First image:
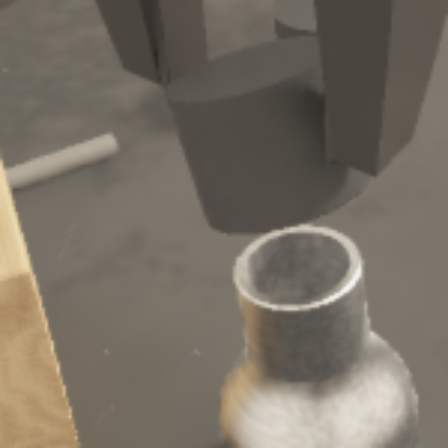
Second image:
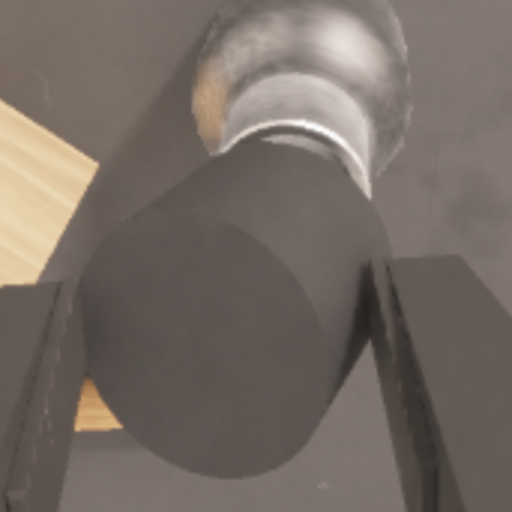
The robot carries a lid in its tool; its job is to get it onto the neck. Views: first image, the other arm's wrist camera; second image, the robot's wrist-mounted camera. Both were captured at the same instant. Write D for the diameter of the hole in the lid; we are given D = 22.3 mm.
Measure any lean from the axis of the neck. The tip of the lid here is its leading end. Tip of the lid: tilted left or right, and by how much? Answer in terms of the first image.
Right by 9°
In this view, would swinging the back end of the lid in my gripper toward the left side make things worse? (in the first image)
Yes
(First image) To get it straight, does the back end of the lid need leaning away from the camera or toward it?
Toward the camera
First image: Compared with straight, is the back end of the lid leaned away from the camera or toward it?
Away from the camera
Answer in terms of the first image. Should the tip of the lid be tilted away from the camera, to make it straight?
Yes
